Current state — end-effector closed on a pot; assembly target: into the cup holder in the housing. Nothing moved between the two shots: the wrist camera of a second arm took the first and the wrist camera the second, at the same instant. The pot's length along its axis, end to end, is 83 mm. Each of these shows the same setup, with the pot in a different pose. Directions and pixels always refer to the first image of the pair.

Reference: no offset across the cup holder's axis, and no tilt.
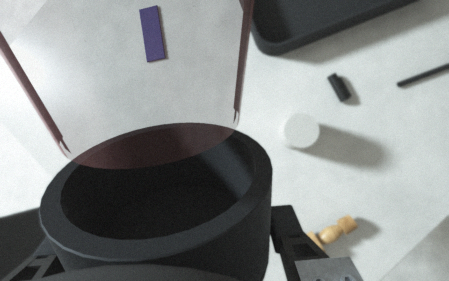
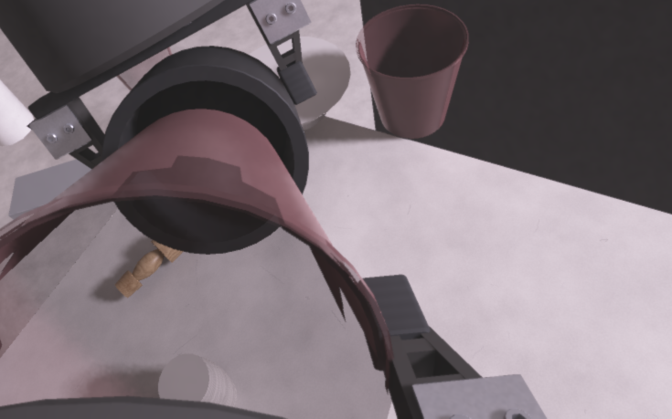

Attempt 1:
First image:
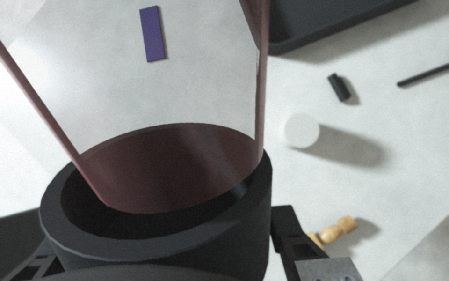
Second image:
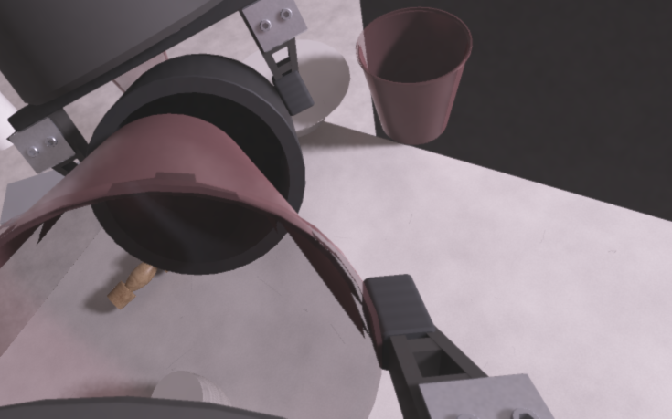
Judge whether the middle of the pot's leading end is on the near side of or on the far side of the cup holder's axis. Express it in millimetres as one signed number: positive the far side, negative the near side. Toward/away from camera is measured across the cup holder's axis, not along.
-4.6

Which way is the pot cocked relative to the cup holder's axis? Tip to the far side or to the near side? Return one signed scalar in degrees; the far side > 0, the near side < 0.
-3.5
